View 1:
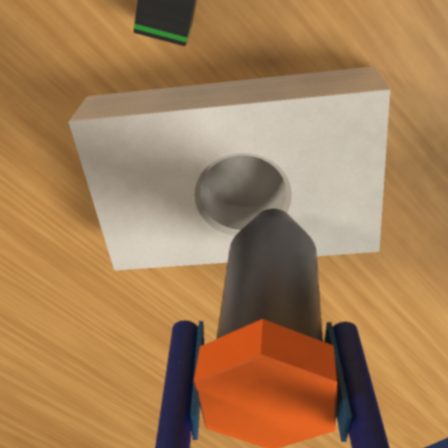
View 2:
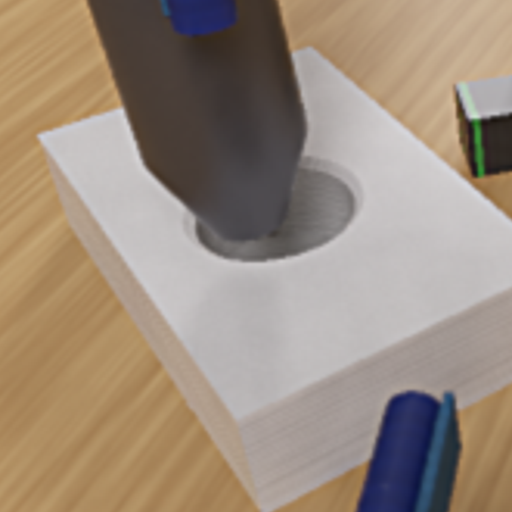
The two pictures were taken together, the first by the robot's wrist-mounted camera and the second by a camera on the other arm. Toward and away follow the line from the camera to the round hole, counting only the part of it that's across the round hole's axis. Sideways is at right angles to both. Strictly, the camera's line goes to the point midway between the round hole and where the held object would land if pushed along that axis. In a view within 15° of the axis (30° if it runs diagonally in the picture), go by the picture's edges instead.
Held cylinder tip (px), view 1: (273, 224)
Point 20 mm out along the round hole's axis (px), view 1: (242, 226)
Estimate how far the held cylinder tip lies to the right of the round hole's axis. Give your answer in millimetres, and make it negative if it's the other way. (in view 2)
-5.3
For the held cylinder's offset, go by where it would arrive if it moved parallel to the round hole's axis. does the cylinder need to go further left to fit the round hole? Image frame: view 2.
no
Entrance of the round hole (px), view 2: (274, 205)
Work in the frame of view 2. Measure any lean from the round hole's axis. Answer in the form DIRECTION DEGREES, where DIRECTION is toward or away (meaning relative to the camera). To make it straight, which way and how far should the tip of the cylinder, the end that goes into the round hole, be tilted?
away 3
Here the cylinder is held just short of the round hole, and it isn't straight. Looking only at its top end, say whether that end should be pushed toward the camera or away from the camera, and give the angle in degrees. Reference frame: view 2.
Toward the camera, 3°
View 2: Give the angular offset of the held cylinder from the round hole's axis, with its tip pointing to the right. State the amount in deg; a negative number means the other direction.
2
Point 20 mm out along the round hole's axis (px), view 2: (257, 125)
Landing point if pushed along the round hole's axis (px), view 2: (256, 247)
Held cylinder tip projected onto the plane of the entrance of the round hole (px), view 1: (272, 214)
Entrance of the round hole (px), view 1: (243, 197)
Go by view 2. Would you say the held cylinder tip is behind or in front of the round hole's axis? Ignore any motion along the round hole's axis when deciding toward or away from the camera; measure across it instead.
In front
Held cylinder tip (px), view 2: (249, 219)
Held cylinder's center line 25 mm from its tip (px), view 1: (271, 268)
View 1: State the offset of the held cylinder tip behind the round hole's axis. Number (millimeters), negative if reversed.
8.3
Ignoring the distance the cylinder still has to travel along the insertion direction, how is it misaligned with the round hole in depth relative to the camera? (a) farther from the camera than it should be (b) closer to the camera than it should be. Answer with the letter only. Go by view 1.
a
